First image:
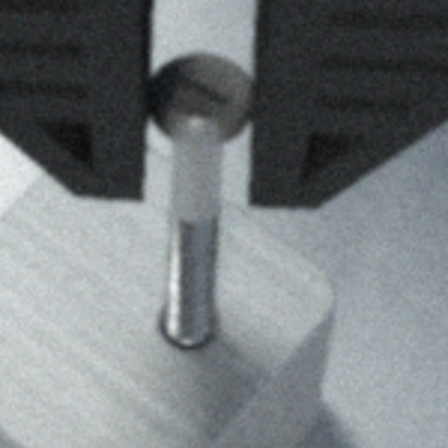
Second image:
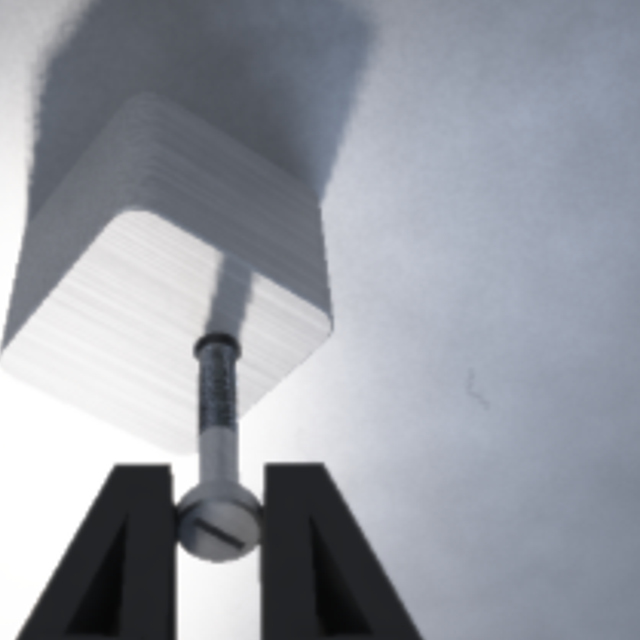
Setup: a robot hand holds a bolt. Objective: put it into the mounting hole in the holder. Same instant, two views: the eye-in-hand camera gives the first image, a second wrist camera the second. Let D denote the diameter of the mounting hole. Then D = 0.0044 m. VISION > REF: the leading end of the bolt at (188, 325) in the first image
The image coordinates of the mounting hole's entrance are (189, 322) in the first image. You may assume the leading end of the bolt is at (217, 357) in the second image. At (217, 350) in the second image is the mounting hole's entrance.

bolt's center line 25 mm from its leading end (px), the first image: (199, 111)
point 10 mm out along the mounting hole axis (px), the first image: (191, 263)
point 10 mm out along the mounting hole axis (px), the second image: (217, 420)
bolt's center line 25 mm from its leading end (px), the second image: (218, 512)
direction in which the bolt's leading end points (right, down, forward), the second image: [-0.01, -0.56, 0.83]
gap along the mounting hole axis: 1 mm
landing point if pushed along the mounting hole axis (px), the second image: (217, 354)
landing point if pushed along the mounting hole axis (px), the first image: (188, 328)

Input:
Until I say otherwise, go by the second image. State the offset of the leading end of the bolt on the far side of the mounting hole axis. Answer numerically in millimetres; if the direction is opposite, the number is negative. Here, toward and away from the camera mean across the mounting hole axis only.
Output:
1

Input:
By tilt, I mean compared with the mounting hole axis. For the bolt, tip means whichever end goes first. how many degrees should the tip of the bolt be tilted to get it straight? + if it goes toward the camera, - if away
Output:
+12°

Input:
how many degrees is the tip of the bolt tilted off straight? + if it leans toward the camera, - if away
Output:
-12°
